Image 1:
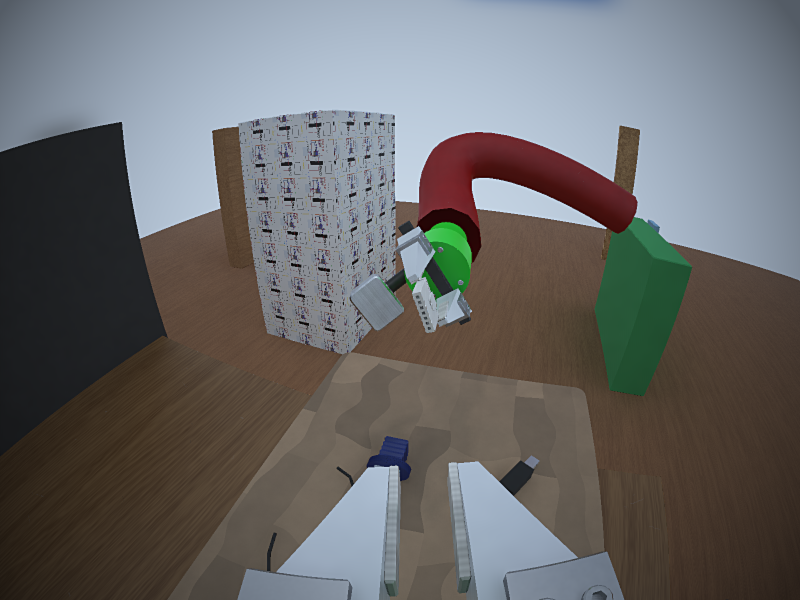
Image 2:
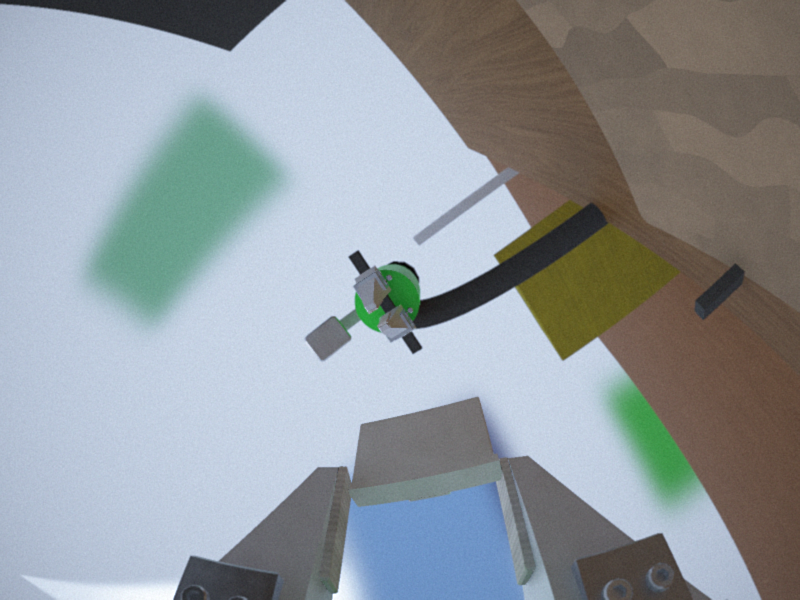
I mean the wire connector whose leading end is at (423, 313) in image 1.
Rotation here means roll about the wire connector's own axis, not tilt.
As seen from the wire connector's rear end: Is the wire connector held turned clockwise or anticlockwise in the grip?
Anticlockwise

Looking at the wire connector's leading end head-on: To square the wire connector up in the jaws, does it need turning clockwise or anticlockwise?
Anticlockwise

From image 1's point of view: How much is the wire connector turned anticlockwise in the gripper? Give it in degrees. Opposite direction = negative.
-13.4

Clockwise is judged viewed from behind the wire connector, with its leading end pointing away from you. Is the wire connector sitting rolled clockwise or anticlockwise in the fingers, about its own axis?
Anticlockwise
